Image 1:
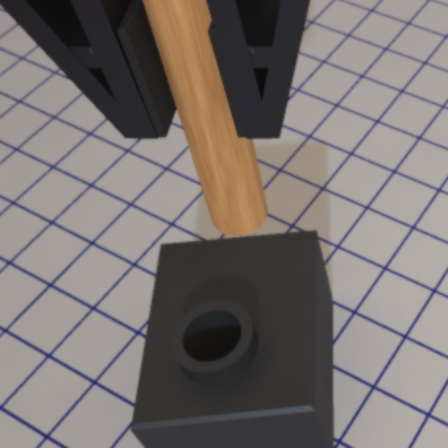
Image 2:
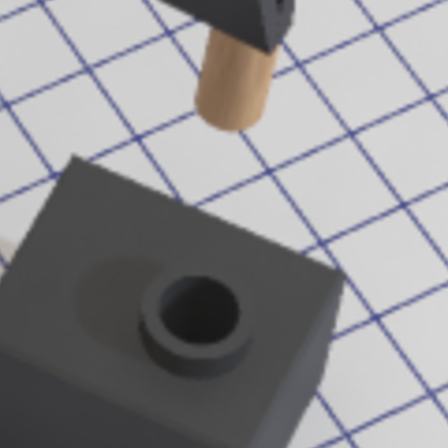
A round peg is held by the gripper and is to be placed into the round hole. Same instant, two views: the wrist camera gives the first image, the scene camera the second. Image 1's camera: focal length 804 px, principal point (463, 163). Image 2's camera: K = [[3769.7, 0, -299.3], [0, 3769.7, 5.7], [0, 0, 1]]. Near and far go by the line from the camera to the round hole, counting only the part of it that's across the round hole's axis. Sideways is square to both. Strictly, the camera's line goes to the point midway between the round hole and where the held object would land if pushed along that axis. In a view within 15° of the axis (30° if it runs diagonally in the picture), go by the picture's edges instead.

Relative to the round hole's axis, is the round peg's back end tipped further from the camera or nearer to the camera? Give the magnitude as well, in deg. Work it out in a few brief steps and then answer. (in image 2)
If it were straight, the round peg would be seen about 35° from end-on
It's seen about 38° from end-on
Its back end leans 38 - 35 = 3° further from the camera, so its leading end points nearer to the camera
So: further, 3 degrees
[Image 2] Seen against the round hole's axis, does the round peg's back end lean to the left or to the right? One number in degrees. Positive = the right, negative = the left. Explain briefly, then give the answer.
Leading end at (229, 103)
10 mm back along its center line: (239, 58)
If it were straight, that would be at (236, 60)
The difference has a component of 2.8 px to the right
At about 7.7 px/mm, that's 2.8 / 7.7 = 0.4 mm
Its back end leans asin(0.4 / 10) = 2° that way, so its leading end points to the left
So: 2
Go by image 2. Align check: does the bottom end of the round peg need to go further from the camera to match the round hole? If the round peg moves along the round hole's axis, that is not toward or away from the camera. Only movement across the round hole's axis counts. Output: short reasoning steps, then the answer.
Image 2: leading end at (229, 103), round hole at (199, 310)
Image 1: leading end at (239, 213), round hole at (212, 335)
Let g be the gap along the axis, d the offset away from image 2's camera, and s the offset to the right in image 2
s ≈ -0.8 mm
In image 2 it looks 27.8 mm out along the axis: 0.53 g + 0.85 d = 27.8
In image 1 it looks 16.3 mm out along the axis: 0.54 g - 0.15 d - 0.83 s = 16.3
Solving: g = 32.4 mm, d = 12.5 mm
So: no
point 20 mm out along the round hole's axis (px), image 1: (185, 280)
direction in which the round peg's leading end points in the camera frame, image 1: [-0.06, 0.64, 0.77]
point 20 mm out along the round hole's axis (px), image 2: (212, 232)
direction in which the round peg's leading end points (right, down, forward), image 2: [-0.03, 0.61, 0.79]
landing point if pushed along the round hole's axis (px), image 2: (206, 234)
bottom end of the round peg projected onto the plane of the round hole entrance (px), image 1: (274, 310)
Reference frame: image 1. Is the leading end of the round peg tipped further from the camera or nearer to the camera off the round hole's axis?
further
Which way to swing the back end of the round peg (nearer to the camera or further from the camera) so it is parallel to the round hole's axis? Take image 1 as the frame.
further
